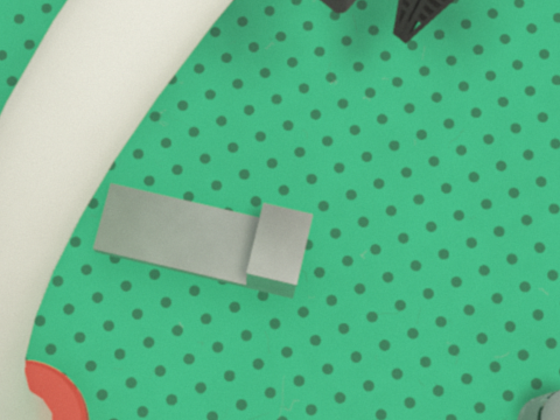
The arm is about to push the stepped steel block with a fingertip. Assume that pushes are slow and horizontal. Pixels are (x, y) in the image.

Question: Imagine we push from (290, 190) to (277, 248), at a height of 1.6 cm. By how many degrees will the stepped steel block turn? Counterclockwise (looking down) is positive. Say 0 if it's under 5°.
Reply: -15
